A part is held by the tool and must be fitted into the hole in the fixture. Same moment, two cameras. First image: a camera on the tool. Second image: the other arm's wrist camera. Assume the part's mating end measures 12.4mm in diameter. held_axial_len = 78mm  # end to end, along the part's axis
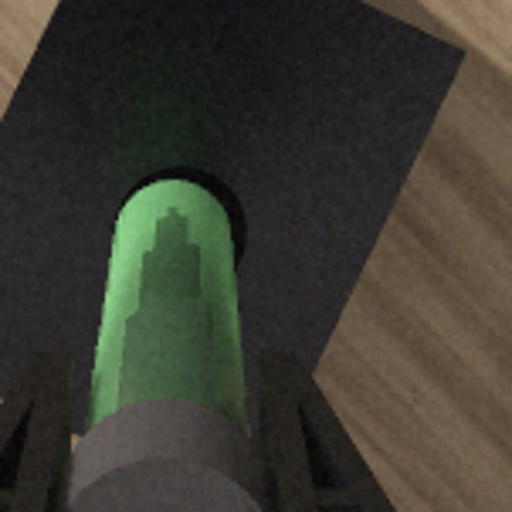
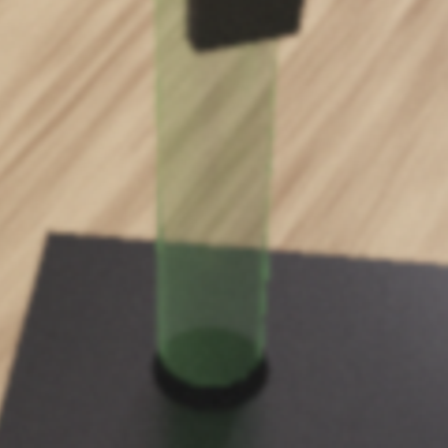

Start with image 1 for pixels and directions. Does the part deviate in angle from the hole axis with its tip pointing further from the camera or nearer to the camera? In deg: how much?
0°
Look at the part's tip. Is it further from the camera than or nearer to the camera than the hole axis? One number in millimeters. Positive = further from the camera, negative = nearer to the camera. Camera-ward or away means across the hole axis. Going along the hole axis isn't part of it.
-0.2
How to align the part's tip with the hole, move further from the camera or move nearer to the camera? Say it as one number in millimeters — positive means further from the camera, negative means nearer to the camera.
0.2
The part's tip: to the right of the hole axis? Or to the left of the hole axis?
Left
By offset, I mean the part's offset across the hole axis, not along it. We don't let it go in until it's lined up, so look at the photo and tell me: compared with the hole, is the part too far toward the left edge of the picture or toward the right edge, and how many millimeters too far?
Toward the left edge, 0.8 mm
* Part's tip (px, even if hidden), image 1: (173, 236)
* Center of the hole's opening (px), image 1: (180, 233)
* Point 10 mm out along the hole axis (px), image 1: (180, 259)
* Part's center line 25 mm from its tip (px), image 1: (170, 310)
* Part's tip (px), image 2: (210, 351)
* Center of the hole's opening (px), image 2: (210, 368)
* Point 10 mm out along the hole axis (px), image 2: (212, 309)
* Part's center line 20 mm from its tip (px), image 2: (213, 224)
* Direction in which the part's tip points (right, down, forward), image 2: [0.00, 0.66, 0.75]
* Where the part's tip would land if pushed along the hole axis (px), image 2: (210, 364)
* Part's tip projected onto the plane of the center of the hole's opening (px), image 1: (173, 230)
